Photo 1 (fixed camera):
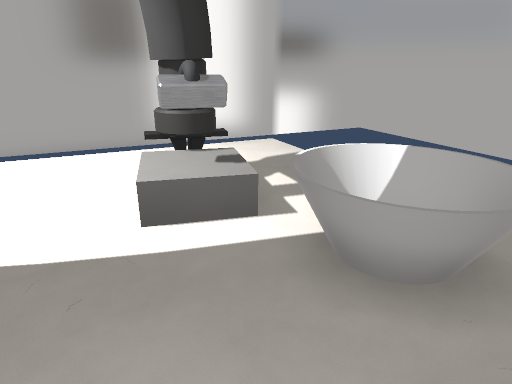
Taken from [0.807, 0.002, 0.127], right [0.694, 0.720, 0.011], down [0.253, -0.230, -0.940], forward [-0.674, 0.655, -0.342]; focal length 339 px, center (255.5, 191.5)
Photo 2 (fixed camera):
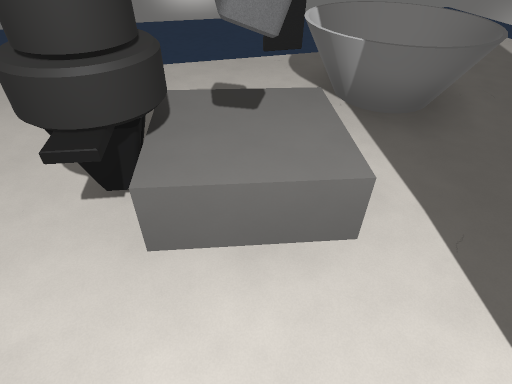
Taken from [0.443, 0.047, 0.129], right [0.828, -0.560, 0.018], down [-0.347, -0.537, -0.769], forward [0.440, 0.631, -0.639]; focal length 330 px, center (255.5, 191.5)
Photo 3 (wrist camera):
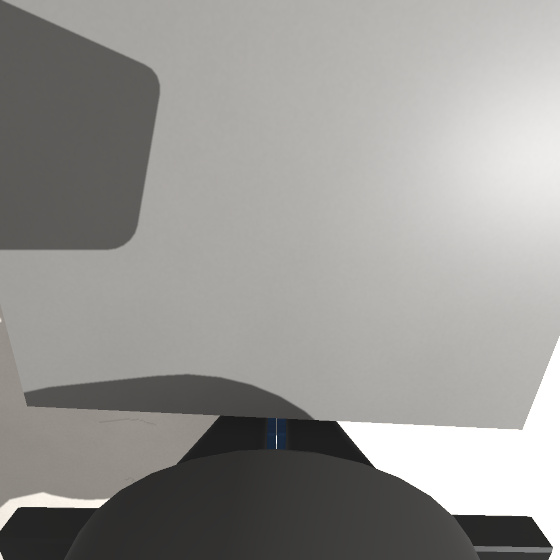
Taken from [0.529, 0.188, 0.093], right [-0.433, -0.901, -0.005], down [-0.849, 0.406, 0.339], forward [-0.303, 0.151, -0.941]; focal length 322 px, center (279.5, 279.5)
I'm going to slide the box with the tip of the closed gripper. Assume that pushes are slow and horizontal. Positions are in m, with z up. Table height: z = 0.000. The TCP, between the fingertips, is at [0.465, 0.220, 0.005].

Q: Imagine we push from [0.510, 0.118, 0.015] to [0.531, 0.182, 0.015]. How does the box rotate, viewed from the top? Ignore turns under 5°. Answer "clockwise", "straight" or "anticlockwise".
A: straight
